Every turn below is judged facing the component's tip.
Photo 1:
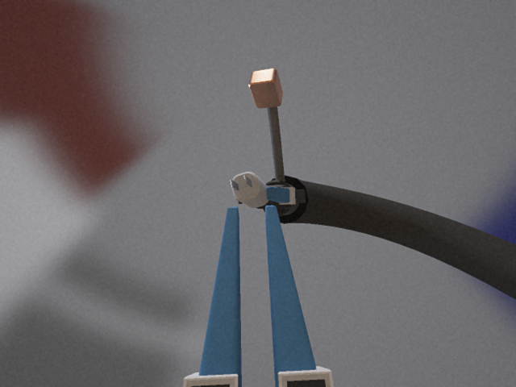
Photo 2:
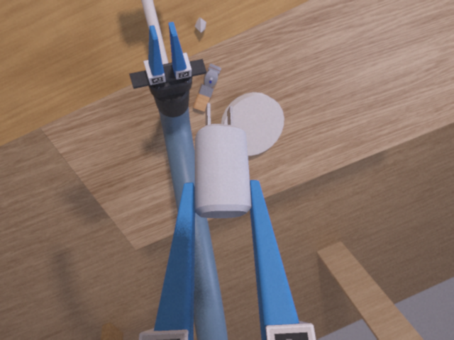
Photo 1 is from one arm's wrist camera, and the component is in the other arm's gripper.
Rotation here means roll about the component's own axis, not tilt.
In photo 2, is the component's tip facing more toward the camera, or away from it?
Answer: away
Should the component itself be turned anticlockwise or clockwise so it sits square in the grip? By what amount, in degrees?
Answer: clockwise, 15°
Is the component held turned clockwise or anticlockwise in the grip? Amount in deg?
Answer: anticlockwise, 15°
